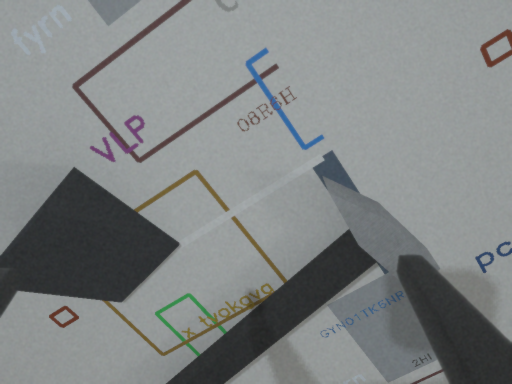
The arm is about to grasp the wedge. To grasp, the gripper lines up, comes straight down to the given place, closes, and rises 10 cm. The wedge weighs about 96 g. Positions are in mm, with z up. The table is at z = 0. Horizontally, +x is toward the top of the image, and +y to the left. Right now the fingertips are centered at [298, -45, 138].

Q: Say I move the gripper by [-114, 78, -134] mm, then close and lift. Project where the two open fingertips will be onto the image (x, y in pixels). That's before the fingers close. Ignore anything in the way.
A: [28, 296] and [178, 291]

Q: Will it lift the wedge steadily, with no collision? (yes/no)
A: no

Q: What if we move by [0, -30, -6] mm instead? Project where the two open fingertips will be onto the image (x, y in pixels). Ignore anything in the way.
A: [146, 259] and [503, 247]

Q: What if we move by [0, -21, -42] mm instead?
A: [139, 196] and [420, 187]
